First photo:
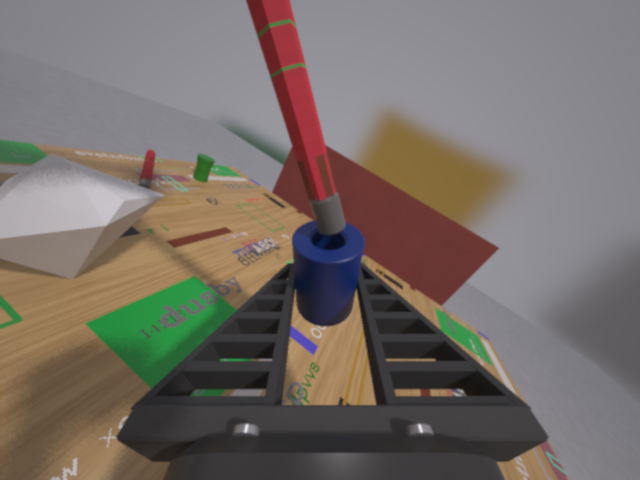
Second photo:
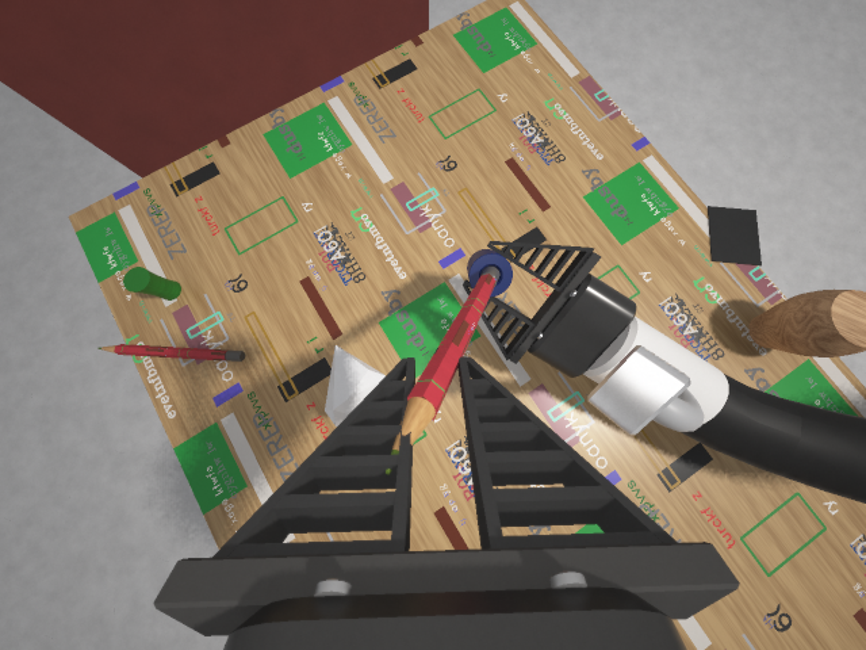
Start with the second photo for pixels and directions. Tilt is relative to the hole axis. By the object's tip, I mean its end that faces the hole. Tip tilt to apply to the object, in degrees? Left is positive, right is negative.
+15°
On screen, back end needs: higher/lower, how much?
Higher, 11°
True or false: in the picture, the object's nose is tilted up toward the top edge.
True
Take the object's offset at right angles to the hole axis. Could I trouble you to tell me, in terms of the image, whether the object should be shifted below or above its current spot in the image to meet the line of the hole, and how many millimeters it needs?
Below, 2 mm
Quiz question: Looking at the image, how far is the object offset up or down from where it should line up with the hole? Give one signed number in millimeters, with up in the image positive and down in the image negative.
+2 mm
